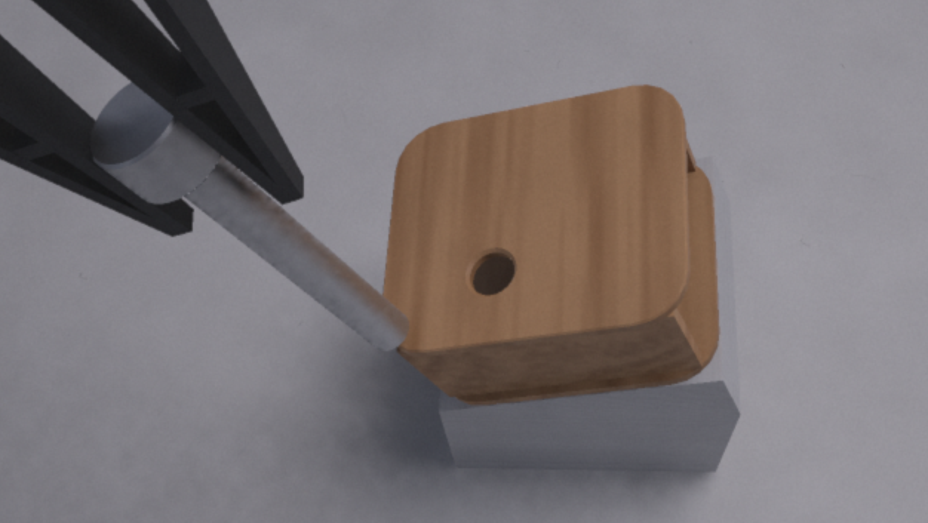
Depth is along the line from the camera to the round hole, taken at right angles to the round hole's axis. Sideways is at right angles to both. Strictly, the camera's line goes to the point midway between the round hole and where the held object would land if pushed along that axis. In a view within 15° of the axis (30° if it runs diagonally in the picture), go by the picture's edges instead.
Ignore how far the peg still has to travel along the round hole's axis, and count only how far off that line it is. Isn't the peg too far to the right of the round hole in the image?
No
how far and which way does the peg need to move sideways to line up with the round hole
23.4 mm right
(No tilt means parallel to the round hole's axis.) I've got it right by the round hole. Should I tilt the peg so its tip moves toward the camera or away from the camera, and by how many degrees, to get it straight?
Tip away from the camera, 5°
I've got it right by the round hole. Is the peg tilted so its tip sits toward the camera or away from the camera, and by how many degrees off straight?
Tip toward the camera, 5°
